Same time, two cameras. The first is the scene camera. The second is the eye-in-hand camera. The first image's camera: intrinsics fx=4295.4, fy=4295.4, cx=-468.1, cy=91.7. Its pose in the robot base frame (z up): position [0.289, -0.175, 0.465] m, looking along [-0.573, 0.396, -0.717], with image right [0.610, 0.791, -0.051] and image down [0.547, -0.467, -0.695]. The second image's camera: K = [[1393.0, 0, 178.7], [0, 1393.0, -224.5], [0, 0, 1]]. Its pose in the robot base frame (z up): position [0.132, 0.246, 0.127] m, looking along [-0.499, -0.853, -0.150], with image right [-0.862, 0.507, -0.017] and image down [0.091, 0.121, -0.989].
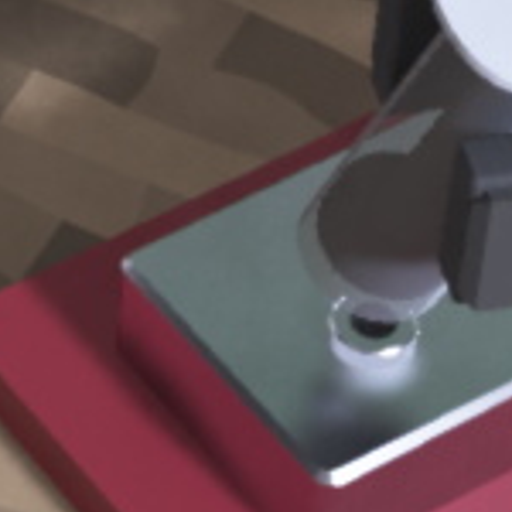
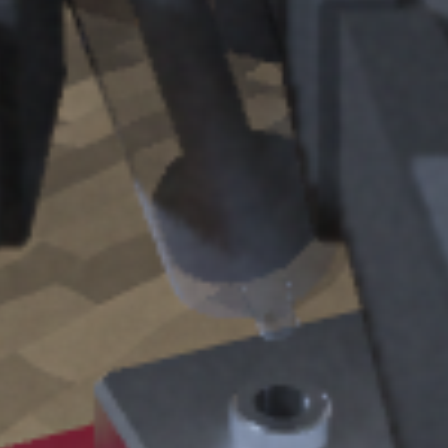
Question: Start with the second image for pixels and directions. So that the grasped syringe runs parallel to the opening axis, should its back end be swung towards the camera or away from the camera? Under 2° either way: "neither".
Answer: Away

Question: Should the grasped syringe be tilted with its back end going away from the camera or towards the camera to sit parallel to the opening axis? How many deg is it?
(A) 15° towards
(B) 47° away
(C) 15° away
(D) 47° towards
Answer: C

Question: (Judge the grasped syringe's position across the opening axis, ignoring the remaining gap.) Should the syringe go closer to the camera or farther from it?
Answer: Closer

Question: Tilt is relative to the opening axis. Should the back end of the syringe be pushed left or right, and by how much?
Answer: Right, 14°

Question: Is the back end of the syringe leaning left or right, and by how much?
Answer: Left, 14°

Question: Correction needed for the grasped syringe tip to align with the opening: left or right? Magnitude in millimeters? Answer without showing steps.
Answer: 0 mm
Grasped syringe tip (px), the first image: (338, 292)
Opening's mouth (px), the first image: (374, 320)
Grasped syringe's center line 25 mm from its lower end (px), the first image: (412, 202)
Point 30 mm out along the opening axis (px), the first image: (395, 165)
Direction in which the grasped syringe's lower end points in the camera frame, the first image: [-0.21, 0.50, 0.84]
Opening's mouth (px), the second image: (280, 401)
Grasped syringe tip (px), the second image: (278, 325)
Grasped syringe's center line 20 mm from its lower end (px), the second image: (234, 195)
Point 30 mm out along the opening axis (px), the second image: (279, 156)
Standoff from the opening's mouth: 6 mm
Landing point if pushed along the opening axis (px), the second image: (278, 375)
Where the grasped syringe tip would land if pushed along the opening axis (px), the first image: (334, 325)

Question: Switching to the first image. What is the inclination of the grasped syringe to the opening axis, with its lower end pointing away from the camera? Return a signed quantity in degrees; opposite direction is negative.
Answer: +10
